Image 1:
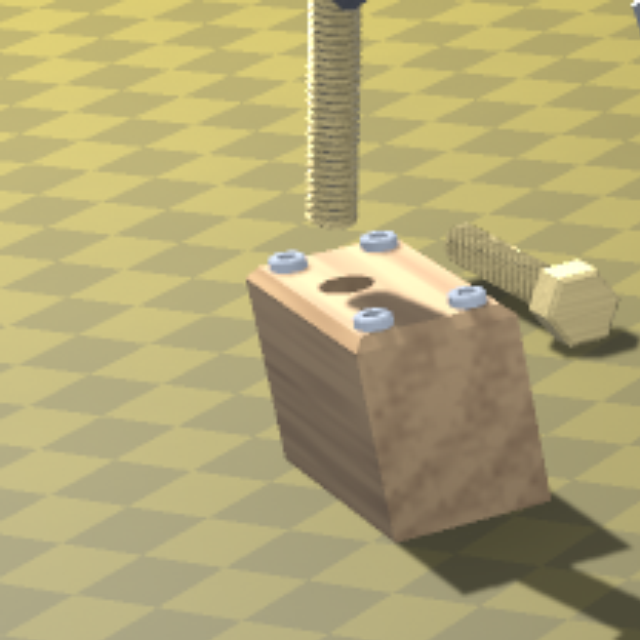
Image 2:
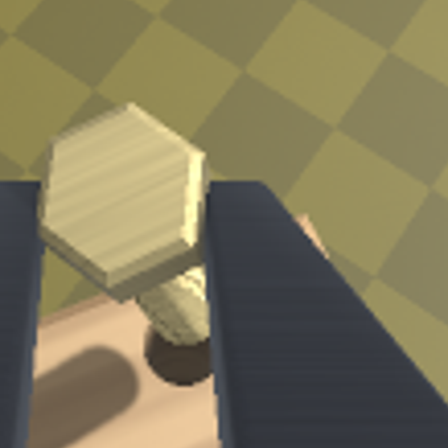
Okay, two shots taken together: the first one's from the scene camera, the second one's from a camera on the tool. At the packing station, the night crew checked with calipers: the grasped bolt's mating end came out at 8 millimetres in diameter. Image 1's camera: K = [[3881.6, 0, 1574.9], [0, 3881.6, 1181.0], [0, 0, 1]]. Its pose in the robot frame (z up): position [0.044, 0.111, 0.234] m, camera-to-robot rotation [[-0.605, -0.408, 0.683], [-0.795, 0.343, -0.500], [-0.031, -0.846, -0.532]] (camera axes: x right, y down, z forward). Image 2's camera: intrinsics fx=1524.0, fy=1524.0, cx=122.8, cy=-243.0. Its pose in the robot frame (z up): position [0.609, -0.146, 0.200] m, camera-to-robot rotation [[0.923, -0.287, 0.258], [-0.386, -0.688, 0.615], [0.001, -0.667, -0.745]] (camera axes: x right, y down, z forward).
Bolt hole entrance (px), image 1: (346, 284)
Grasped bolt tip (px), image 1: (332, 218)
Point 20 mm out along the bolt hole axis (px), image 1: (320, 160)
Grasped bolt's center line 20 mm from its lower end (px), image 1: (333, 98)
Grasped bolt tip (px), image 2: (186, 305)
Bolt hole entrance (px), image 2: (182, 345)
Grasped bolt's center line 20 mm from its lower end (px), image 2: (162, 265)
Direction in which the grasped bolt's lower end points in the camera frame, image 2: [0.15, 0.49, 0.86]
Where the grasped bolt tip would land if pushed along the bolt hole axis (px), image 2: (183, 344)
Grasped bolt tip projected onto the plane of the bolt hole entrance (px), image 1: (345, 284)
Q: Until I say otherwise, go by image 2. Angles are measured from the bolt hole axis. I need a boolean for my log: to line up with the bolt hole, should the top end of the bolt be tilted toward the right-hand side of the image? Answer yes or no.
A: yes
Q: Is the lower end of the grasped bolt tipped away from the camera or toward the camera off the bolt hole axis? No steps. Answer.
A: Away
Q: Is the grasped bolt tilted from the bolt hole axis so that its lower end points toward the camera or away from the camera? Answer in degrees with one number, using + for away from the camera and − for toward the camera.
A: 13
